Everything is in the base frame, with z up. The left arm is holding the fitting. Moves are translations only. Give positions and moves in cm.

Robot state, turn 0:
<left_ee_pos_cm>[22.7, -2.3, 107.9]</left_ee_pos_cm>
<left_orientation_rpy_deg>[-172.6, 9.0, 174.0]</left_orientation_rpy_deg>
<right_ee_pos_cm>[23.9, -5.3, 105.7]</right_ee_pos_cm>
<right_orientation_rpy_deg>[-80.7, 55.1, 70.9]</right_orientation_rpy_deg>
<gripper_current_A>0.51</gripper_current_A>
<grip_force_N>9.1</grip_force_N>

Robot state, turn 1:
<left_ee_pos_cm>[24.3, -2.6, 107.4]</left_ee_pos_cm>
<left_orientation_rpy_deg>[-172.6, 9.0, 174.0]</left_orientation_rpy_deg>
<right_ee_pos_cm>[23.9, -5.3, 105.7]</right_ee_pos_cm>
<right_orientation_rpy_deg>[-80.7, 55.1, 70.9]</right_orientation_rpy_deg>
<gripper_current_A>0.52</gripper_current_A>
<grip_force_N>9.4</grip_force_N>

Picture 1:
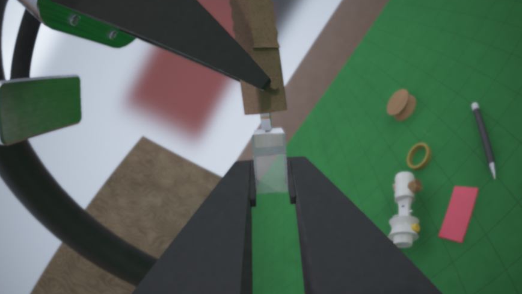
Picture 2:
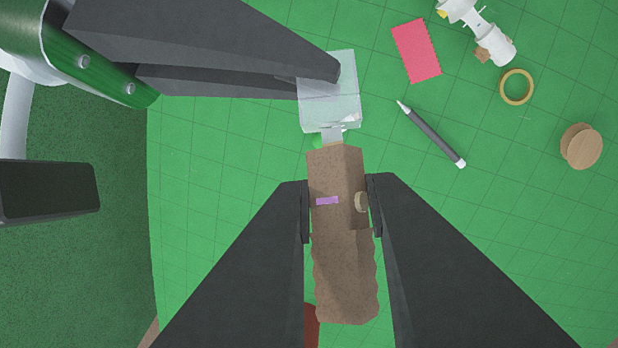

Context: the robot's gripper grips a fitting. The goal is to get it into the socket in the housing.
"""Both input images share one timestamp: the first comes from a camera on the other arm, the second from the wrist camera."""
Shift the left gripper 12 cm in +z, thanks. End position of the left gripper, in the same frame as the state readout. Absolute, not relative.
[24.3, -2.6, 119.4]

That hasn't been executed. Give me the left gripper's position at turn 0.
[22.7, -2.3, 107.9]

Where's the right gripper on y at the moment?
-5.3 cm
